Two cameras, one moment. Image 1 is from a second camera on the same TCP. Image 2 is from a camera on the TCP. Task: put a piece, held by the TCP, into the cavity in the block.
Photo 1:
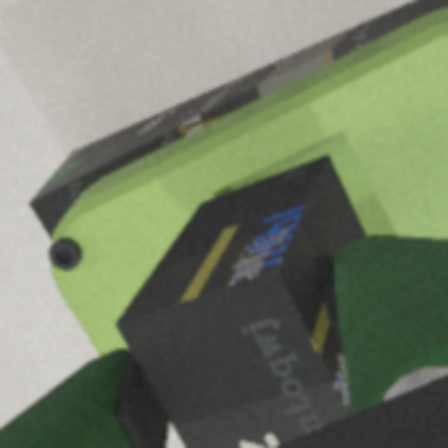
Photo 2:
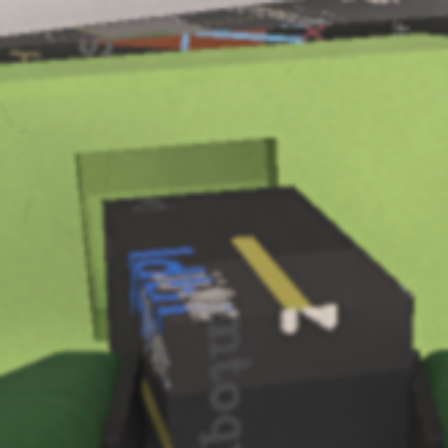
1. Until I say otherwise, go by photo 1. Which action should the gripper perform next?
Tilt the piece's back end 7 degrees right and 4 degrees toward the camera, pivoting on its tip. Roll it 3 degrees counterclockwise, as seen from its back end. Move the piece 1.9 mm right and 0.9 mm away from the camera. Then guide it straight in.
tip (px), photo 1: (293,240)
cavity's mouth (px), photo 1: (310,224)
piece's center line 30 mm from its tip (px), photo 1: (239,361)
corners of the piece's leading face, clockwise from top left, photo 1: (201,201), (329,153), (387,279), (261,319)
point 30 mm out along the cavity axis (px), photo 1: (297,321)
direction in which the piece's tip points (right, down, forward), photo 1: [0.24, -0.39, 0.89]
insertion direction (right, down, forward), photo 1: [0.12, -0.35, 0.93]
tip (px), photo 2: (201,284)
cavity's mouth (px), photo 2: (183,241)
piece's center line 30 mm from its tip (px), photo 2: (283,412)
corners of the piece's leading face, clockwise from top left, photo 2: (101,199), (293,184), (293,362), (110,383)
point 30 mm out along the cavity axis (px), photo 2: (207,351)
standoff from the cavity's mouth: 8.8 mm
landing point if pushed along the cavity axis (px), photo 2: (194,256)
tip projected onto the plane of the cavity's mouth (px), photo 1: (297,216)
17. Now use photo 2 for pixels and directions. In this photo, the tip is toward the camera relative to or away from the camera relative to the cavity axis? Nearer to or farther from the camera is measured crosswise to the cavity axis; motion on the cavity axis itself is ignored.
away
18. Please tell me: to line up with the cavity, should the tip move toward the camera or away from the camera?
toward
